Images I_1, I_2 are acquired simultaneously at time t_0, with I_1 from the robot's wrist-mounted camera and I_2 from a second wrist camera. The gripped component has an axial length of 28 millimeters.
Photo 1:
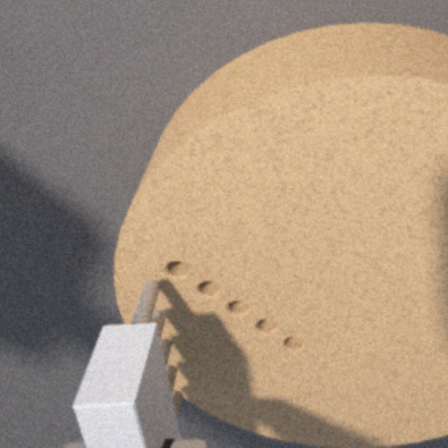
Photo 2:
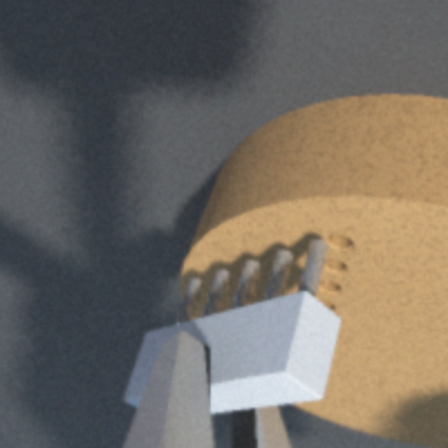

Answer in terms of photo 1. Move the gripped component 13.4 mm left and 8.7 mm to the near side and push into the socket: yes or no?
No. That move goes the wrong way. Roll the gripped component 44° counterclockwise, as seen from its back end. Shift the gripped component 13.4 mm right and 8.7 mm to the near side. Then slide it straight in.
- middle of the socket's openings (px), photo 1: (238, 309)
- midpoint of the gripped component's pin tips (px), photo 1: (164, 343)
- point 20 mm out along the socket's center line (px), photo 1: (224, 401)
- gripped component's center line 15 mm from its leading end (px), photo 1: (146, 413)
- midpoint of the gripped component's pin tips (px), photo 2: (253, 264)
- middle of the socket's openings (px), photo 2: (329, 287)
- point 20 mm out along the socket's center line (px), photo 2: (303, 379)
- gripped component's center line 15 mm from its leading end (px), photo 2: (232, 335)
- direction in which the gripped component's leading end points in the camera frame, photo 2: [0.25, -0.90, 0.35]
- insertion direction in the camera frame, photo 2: [0.29, -0.89, 0.34]
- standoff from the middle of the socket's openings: 3.7 mm
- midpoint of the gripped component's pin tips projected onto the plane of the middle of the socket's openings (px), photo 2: (258, 248)
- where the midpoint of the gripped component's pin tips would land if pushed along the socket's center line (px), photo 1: (168, 328)

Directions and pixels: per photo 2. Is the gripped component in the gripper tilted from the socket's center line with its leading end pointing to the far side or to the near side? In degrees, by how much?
1° to the far side
